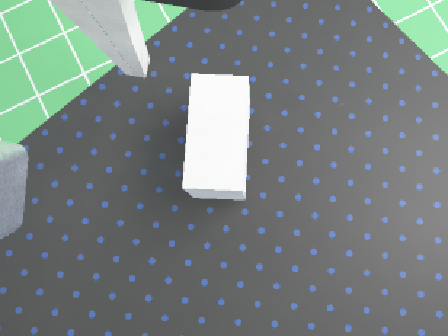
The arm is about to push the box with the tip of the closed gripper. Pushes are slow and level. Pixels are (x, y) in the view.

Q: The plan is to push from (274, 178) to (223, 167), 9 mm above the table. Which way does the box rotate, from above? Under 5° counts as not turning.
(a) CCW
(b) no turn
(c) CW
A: c
